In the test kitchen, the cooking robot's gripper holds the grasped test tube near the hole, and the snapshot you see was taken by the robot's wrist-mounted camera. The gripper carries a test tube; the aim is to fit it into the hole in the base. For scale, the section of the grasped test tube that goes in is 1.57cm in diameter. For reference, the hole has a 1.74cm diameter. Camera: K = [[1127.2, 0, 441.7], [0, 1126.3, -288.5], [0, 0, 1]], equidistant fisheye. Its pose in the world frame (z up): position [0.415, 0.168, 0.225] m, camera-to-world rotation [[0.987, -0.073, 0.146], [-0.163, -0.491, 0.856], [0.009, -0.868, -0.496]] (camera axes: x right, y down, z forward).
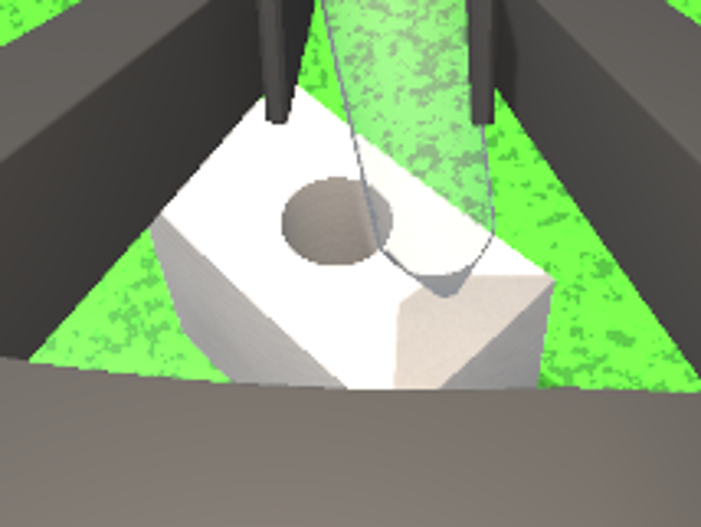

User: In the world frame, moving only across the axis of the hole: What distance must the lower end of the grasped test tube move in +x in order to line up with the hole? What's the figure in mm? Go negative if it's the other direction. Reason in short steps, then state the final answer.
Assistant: Move right ≈ -15.4 mm, along [1.00, -0.09, 0.00]
Move away from the camera ≈ 17.9 mm, along [0.09, 1.00, 0.00]
x: -15.4 × 1.0 + 17.9 × 0.09 = -13.8 mm
=> -13.8
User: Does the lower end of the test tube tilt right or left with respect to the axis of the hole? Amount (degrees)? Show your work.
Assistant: Lower end at [446, 286]
50 mm back along its center line: [400, 30]
If it were straight, that would be at [451, 47]
The difference has a component of 49.8 px left
At about 9.25 px/mm, that's 49.8 / 9.25 = 5.4 mm
Its back end leans asin(5.4 / 50) = 6° that way, so its lower end points right
=> Right, 6°
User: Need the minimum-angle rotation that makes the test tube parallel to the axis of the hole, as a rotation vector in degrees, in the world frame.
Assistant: [4, 6, 0]
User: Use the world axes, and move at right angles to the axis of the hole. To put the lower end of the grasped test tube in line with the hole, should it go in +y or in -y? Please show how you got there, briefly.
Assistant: Move right ≈ -15.4 mm, along [1.00, -0.09, 0.00]
Move away from the camera ≈ 17.9 mm, along [0.09, 1.00, 0.00]
y: -15.4 × -0.09 + 17.9 × 1.0 = 19.3 mm
=> +y
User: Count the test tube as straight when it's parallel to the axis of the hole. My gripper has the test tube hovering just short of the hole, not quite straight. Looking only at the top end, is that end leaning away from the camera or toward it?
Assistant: Away from the camera.
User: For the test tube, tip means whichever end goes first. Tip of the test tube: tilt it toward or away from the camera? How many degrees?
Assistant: Away, 4°
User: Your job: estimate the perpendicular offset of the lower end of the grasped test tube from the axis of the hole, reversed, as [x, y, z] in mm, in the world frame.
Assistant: [-13.7, 19.2, 0.0]
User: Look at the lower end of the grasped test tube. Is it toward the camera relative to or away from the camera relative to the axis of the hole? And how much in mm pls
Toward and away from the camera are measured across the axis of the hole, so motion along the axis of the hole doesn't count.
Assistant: Toward, 17.9 mm
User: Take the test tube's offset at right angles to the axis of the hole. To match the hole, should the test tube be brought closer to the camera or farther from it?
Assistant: Farther
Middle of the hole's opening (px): [336, 220]
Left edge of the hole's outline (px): [280, 221]
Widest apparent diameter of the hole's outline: 113 px
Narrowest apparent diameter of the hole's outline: 90 px
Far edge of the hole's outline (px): [336, 176]
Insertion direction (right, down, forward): [-0.01, 0.87, 0.50]
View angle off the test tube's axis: 35°
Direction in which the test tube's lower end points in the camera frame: [0.10, 0.89, 0.44]
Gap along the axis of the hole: 8.3 mm
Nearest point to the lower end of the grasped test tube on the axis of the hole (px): [333, 189]
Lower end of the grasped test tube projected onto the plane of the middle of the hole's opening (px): [445, 314]
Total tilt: 7°
